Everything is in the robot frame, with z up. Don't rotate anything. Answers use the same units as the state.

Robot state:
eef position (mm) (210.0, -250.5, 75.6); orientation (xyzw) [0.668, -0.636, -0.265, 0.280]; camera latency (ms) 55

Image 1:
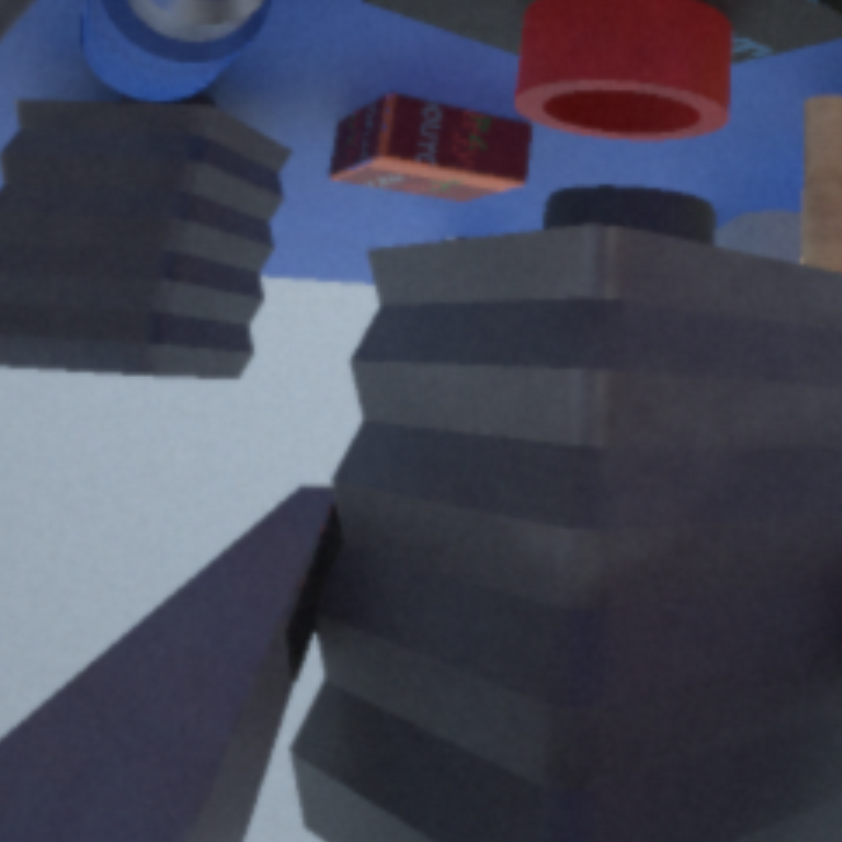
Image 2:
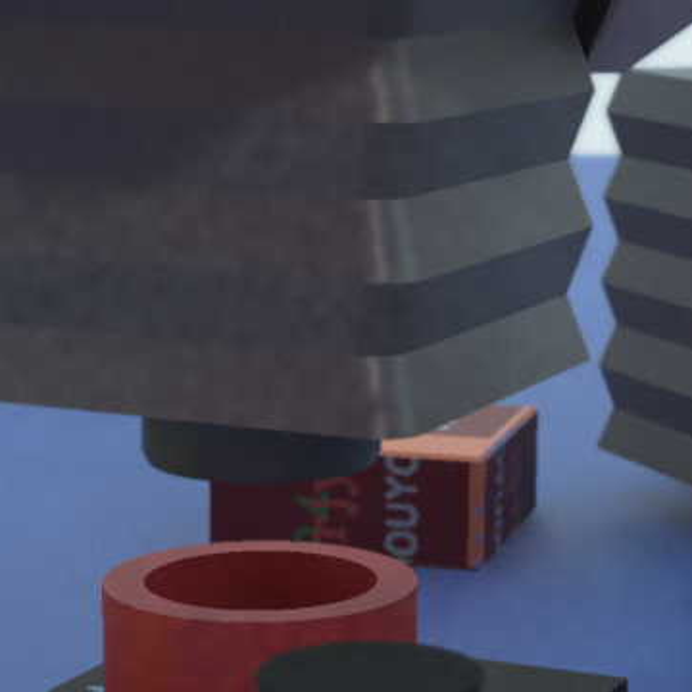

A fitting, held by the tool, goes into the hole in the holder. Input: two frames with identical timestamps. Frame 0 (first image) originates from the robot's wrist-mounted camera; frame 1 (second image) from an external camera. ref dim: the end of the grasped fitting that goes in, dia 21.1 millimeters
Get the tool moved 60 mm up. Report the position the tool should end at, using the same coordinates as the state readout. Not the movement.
(210.0, -250.5, 135.6)

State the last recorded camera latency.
55 ms
